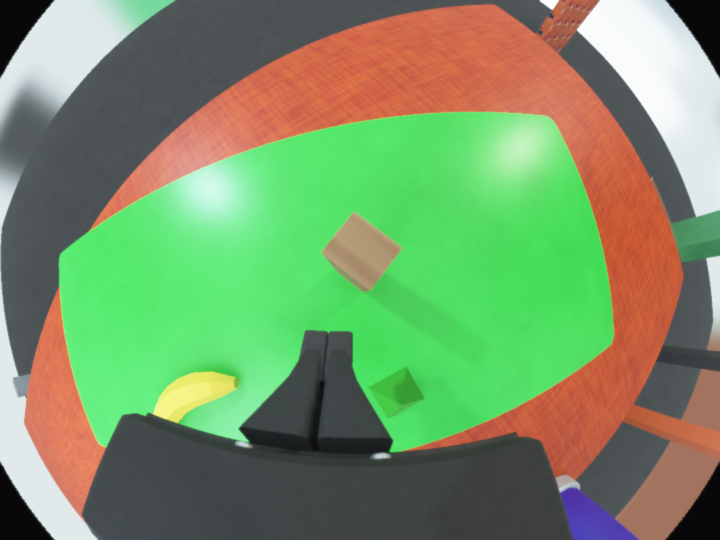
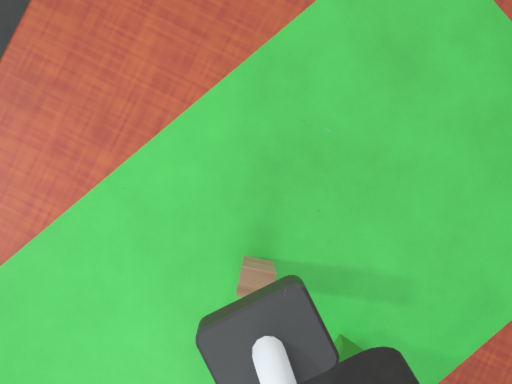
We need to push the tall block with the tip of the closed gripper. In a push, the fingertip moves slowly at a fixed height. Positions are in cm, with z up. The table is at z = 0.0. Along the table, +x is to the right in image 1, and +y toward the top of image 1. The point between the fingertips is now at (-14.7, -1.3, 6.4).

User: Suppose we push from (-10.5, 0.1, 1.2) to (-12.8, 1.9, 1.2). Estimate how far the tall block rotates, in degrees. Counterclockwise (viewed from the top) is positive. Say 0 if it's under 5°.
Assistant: 0
